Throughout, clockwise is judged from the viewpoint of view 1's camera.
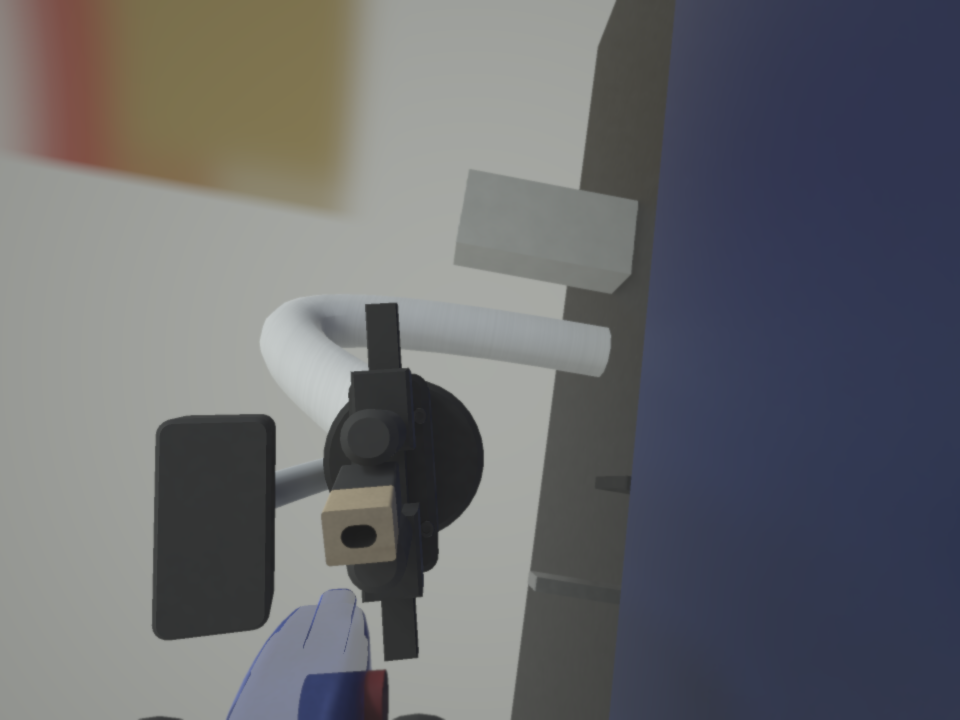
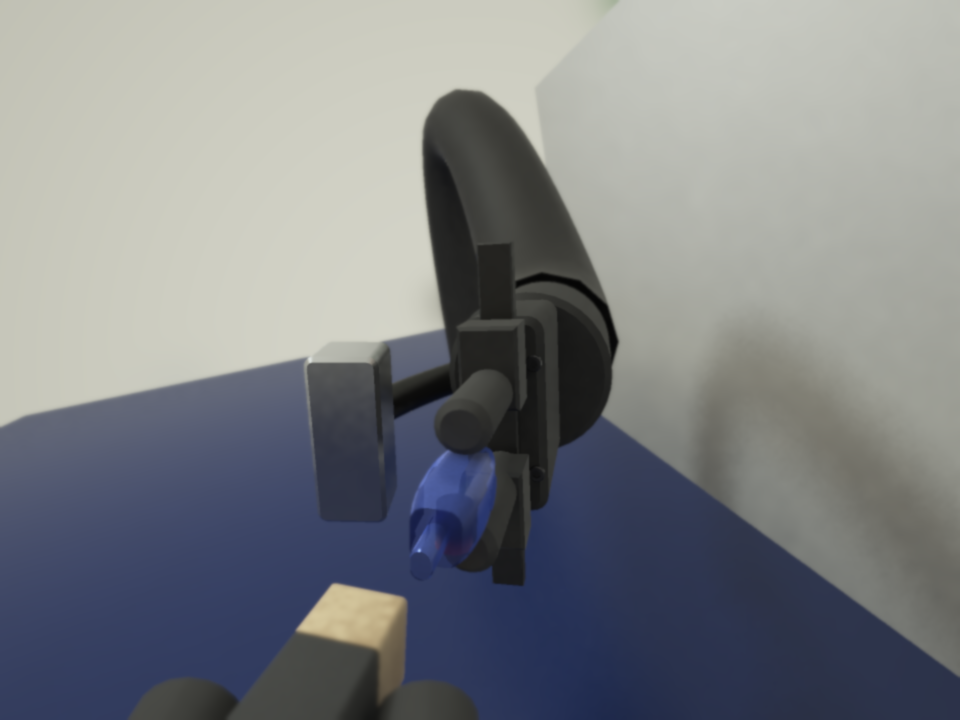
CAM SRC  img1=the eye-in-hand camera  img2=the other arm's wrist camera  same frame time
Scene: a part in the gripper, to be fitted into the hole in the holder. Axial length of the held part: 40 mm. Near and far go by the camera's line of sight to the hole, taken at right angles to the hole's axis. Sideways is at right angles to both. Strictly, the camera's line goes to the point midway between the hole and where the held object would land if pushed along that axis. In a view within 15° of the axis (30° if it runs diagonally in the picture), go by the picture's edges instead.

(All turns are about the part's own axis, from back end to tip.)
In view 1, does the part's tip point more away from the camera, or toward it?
Away
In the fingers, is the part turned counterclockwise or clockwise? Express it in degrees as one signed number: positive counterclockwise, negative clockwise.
5
